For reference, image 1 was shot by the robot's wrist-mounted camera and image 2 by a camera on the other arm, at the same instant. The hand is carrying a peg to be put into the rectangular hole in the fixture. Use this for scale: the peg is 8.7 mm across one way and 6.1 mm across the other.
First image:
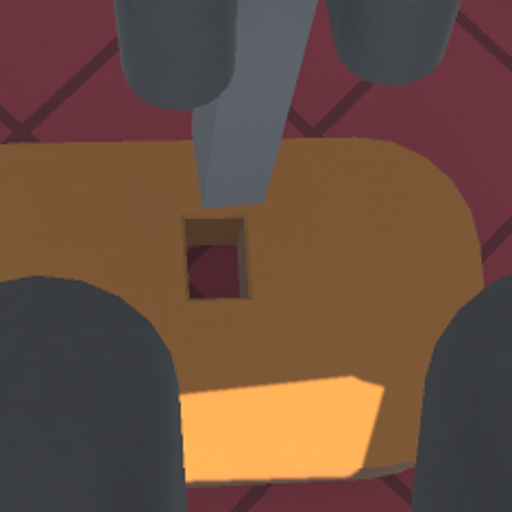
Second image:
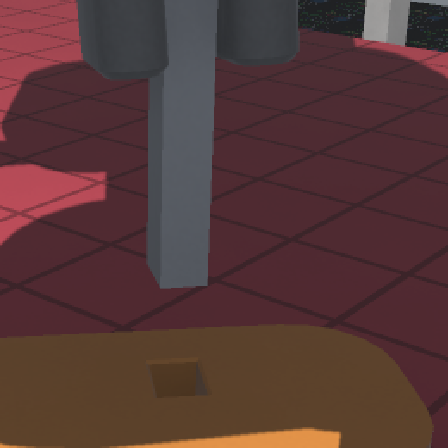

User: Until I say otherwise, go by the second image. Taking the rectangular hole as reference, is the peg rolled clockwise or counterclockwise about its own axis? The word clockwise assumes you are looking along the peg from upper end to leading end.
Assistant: counterclockwise
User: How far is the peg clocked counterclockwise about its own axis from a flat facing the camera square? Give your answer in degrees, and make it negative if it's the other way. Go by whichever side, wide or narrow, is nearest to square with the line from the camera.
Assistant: 13
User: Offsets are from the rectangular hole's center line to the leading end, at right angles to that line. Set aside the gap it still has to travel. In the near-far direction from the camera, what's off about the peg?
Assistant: It's too far from the camera.
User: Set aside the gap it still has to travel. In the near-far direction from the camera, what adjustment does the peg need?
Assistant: Move it nearer the camera.
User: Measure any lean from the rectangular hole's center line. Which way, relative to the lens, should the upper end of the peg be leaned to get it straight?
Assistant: Toward the lens
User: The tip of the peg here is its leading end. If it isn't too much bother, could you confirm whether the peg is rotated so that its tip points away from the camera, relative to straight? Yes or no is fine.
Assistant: No
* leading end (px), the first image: (227, 164)
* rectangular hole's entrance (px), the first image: (217, 256)
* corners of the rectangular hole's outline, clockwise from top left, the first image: (184, 217), (244, 216), (249, 295), (189, 297)
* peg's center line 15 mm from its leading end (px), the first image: (244, 71)
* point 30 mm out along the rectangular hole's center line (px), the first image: (248, 111)
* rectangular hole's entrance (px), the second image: (177, 377)
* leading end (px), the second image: (176, 274)
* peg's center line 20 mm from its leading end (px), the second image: (180, 121)
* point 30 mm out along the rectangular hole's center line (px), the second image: (183, 158)
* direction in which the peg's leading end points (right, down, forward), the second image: [0.00, 0.89, 0.45]
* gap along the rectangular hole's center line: 13 mm
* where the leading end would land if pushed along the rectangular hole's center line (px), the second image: (174, 362)
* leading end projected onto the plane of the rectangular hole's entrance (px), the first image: (216, 221)
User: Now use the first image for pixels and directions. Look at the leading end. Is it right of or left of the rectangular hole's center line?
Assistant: left
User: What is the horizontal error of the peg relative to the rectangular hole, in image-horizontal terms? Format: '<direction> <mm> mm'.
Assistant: left 1 mm
